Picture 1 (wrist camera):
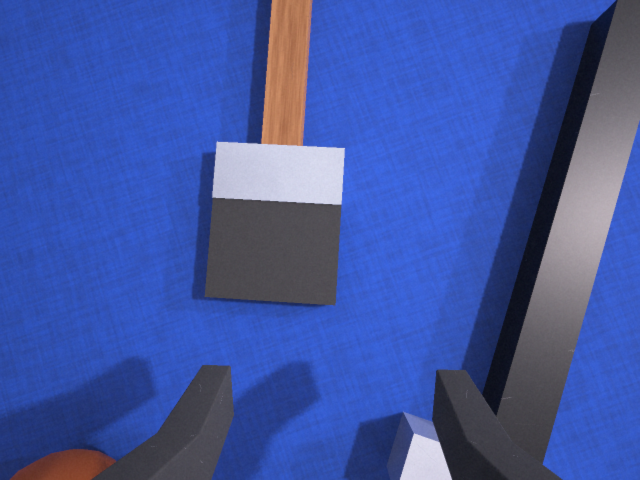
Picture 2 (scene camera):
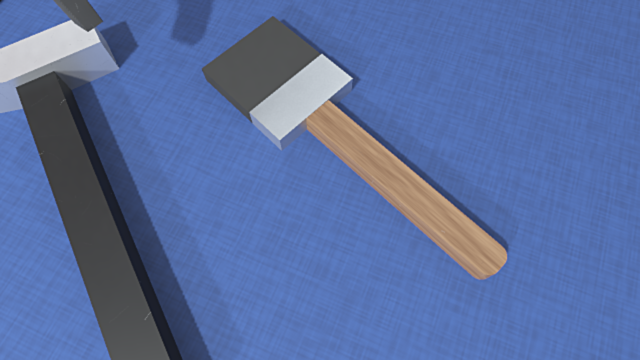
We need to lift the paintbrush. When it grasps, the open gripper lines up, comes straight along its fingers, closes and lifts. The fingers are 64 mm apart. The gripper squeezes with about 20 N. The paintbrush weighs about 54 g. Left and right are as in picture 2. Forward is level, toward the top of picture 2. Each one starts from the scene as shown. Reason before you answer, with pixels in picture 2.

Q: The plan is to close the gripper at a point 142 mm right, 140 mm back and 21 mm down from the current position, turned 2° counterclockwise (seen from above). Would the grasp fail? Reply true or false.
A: Open fingertips: (397, 315) and (482, 203)
Their height above the table: 41 mm
Way in: clear.
Between the pads: nothing. They close 27 mm short of it.
Answer: true

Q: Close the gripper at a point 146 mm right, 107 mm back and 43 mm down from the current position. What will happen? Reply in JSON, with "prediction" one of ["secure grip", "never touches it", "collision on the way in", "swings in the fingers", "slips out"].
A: Open fingertips: (392, 247) and (468, 159)
Their height above the table: 19 mm
Way in: clear.
Between the pads: nothing. They close 4 mm short of it.
Answer: {"prediction": "never touches it"}
